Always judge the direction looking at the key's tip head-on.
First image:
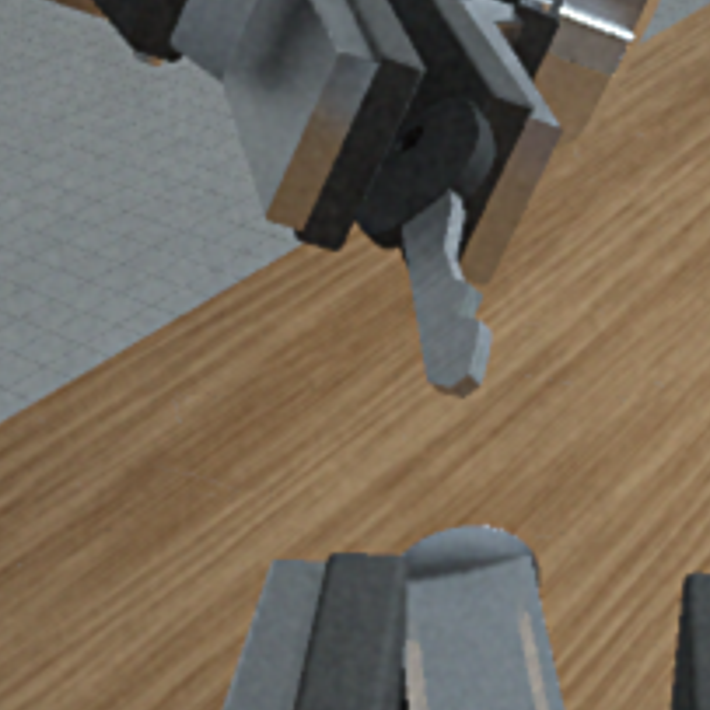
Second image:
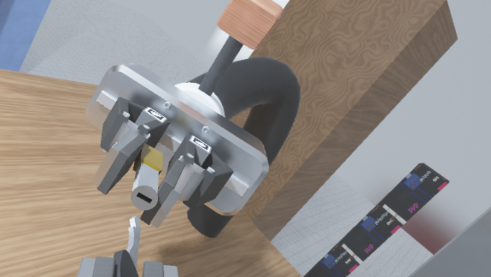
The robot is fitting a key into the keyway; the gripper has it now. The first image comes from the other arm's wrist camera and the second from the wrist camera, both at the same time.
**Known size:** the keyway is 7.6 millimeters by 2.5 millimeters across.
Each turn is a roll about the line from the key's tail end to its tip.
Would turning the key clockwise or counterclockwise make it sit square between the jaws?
Counterclockwise
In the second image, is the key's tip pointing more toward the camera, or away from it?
Away
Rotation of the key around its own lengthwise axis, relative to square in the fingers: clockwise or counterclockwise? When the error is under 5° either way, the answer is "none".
Clockwise
